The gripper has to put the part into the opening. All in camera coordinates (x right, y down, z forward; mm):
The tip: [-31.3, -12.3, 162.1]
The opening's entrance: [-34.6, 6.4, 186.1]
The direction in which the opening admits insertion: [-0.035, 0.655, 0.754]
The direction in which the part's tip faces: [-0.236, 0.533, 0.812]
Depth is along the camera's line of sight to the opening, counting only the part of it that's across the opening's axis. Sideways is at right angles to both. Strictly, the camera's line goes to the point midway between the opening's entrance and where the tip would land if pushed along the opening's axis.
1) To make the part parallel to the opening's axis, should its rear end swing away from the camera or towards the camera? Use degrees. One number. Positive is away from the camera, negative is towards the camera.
10.2

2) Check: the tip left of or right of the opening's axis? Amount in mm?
Right, 1.8 mm

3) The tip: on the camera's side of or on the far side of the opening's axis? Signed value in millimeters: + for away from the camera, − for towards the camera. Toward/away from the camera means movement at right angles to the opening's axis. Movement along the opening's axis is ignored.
-2.1

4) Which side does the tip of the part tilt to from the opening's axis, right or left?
Left
